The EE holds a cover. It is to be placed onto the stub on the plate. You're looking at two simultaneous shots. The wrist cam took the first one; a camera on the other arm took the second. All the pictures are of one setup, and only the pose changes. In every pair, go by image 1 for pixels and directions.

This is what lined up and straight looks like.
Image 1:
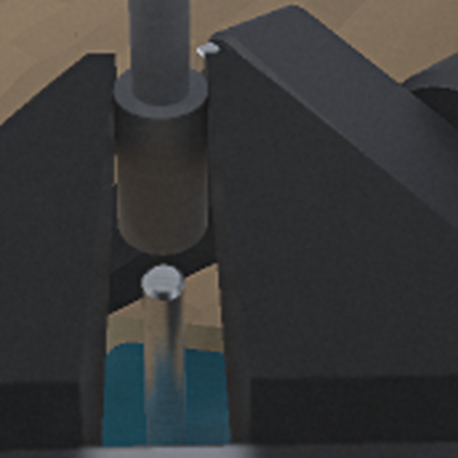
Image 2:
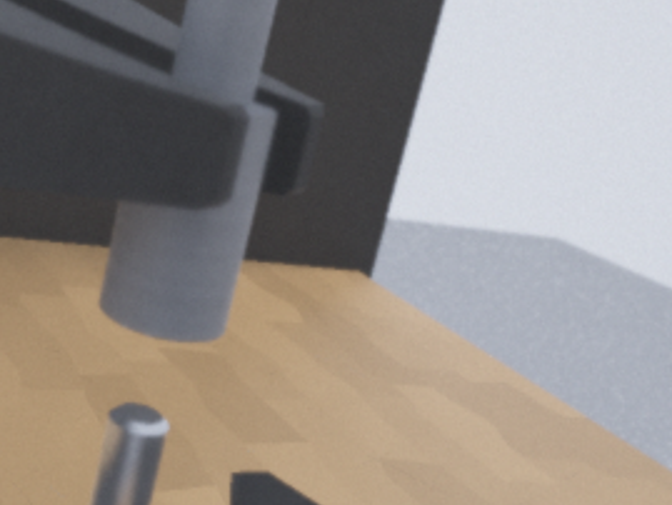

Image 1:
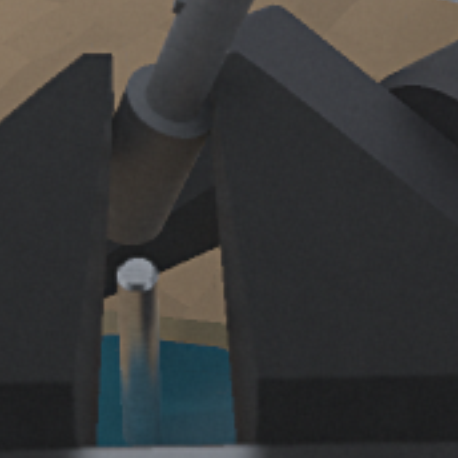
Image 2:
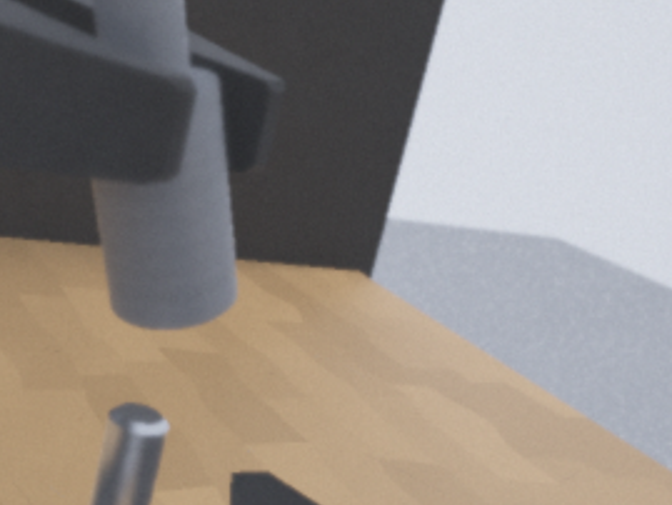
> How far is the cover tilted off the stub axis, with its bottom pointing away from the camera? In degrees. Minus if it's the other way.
+10
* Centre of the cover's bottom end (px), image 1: (123, 205)
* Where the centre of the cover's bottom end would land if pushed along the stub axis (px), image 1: (125, 271)

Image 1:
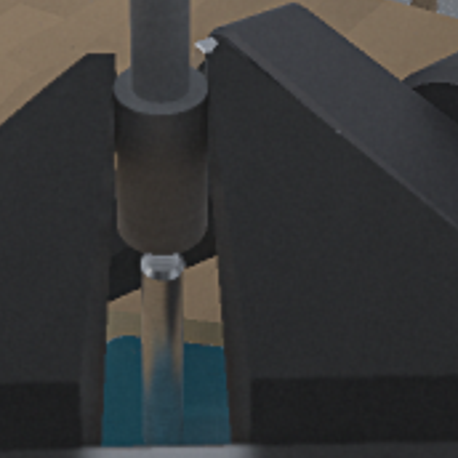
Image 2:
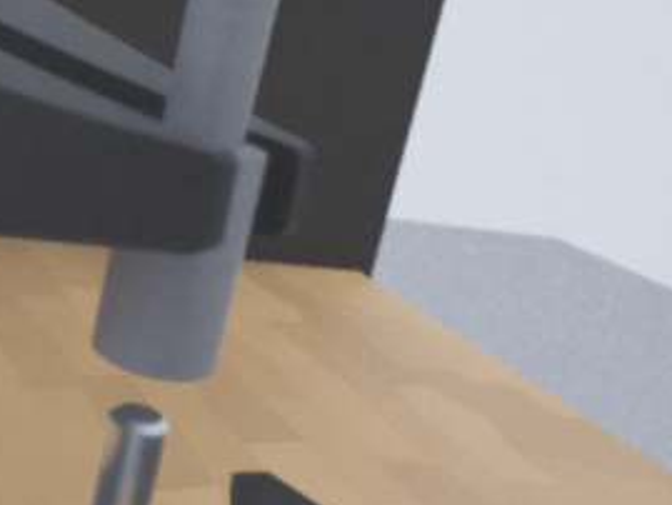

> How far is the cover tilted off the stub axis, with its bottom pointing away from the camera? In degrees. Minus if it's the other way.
0

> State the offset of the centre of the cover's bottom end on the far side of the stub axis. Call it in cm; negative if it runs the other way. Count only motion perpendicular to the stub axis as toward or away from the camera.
0.0
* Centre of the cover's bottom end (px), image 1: (162, 223)
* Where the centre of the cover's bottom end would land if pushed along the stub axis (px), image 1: (162, 259)
